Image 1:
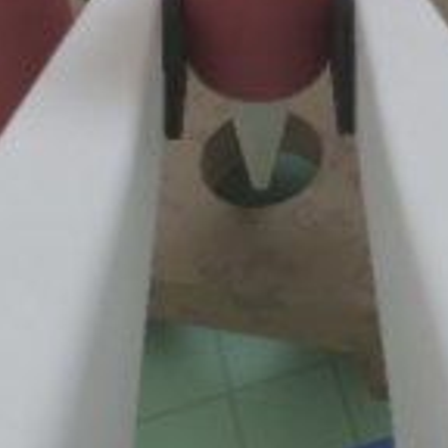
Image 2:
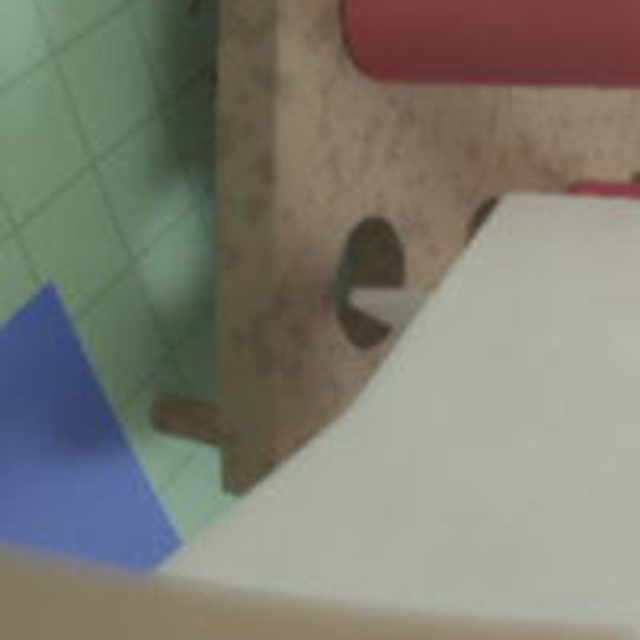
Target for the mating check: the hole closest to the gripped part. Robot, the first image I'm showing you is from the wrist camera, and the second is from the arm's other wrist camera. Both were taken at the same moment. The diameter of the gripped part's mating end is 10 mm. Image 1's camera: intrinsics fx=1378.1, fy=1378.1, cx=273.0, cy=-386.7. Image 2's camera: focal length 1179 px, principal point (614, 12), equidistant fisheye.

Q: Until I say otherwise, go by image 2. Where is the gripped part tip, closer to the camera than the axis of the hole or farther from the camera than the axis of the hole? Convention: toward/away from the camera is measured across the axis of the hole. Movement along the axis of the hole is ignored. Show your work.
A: Image 2: tip at (354, 297), hole at (371, 282)
Image 1: tip at (260, 183), hole at (261, 156)
Let g be the gap along the axis, d the offset away from image 2's camera, and s the offset downward in image 2
s ≈ 1.9 mm
In image 2 it looks -1.8 mm out along the axis: 0.86 g + 0.52 d = -1.8
In image 1 it looks -0.6 mm across the axis (right is positive): 0.58 d + 0.81 s = -0.6
Solving: g = 0.1 mm, d = -3.7 mm
Answer: Closer

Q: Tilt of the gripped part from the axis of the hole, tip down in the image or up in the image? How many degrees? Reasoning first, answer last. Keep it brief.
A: Tip at (354, 297)
10 mm back along its center line: (434, 317)
If it were straight, that would be at (433, 307)
The difference has a component of 10.0 px down in the image
At about 9.28 px/mm, that's 10.0 / 9.28 = 1.1 mm
Its rear end leans asin(1.1 / 10) = 6° that way, so its tip points up in the image
Answer: Up, 6 deg

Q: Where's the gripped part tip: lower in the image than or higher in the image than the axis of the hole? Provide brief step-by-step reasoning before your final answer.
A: Tip at (354, 297), hole at (371, 282)
Gap along the axis ≈ 0.3 mm
Pushed straight in, it lands at (352, 297)
Its miss has a component of 17.1 px down in the image
Scale that way ≈ 8.86 px/mm
Offset = 17.1 / 8.86 = 1.9 mm
Answer: Lower
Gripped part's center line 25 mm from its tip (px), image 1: (258, 25)
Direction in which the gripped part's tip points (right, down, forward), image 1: [0.01, 0.90, 0.44]
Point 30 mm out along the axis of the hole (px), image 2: (621, 307)
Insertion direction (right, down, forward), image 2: [-0.94, 0.00, 0.34]
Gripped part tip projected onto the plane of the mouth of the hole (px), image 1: (260, 184)

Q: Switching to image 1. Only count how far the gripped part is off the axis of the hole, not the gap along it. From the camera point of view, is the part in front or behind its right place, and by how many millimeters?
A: In front, 4.2 mm

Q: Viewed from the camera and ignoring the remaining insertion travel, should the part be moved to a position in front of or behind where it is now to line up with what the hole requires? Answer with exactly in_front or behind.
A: behind

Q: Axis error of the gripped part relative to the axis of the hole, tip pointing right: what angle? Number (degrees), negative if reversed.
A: -7

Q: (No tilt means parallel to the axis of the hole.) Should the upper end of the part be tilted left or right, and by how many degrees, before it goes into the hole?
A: Left, 7 degrees
